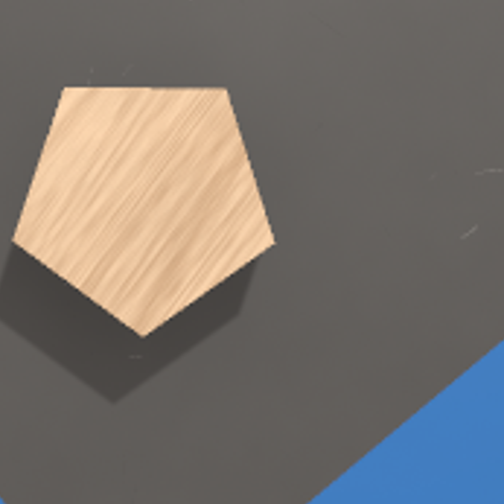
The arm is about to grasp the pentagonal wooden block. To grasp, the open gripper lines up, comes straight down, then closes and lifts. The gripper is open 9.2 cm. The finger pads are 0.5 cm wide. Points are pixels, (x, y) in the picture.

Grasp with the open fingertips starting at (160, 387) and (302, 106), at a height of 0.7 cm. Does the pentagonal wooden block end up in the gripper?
No
